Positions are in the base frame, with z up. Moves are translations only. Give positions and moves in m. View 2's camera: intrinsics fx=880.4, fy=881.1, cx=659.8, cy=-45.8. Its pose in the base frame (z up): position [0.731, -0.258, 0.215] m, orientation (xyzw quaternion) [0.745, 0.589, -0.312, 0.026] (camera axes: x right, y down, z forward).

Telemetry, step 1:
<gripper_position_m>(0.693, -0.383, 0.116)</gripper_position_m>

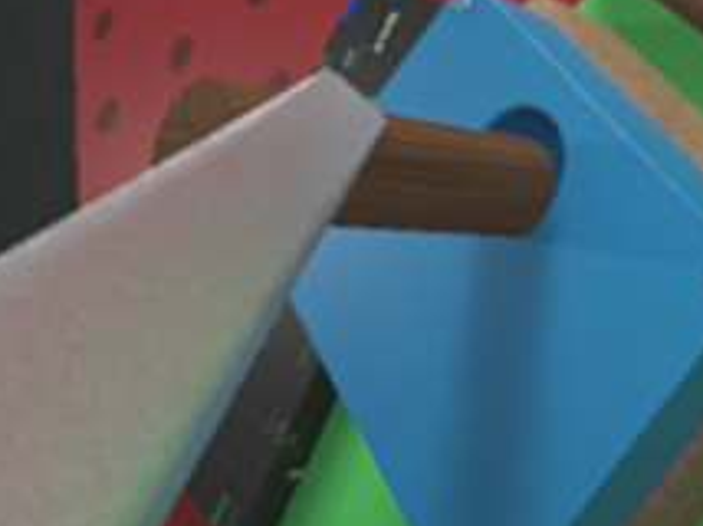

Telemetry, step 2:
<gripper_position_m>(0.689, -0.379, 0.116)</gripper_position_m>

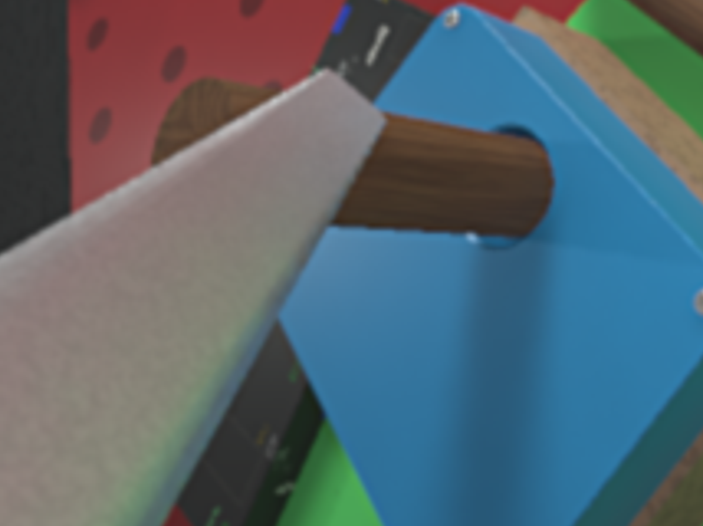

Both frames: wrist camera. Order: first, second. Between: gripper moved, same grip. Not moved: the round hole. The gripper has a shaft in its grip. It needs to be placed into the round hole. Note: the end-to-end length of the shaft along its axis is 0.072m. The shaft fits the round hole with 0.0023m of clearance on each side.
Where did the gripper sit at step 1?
(0.693, -0.383, 0.116)
